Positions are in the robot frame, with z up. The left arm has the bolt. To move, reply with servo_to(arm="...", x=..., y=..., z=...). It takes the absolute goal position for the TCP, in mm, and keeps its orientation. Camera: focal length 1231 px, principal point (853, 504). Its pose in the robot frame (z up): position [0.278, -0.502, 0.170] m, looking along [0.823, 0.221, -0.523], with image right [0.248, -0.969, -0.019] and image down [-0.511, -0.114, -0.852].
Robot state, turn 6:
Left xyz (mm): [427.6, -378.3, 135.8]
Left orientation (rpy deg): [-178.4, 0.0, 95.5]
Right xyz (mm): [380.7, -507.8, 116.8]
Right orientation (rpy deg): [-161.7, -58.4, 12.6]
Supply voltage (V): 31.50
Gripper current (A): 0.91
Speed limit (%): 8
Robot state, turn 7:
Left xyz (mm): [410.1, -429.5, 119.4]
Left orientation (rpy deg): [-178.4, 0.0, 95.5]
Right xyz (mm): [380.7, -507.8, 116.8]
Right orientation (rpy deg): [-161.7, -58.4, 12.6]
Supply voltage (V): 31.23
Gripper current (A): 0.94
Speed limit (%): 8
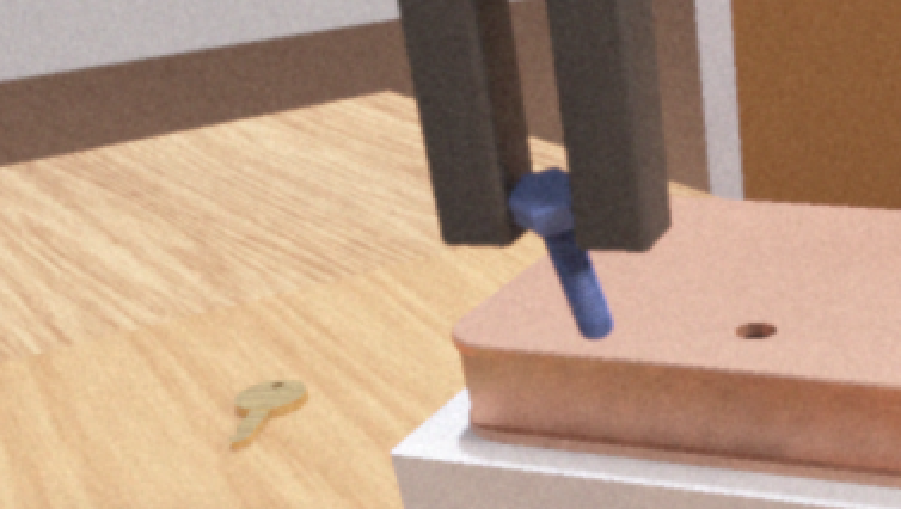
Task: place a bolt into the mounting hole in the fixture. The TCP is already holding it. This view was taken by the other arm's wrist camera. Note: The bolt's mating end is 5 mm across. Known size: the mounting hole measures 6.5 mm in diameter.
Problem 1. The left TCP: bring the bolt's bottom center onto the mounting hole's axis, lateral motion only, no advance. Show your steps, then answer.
Now at [410.1, -429.5, 119.4]
Move by [21.5, -14.8, 0.0]
x: 410.1 + 21.5 = 431.6
y: -429.5 - 14.8 = -444.3
z: 119.4 + 0.0 = 119.4
So: servo_to(arm="left", x=431.6, y=-444.3, z=119.4)
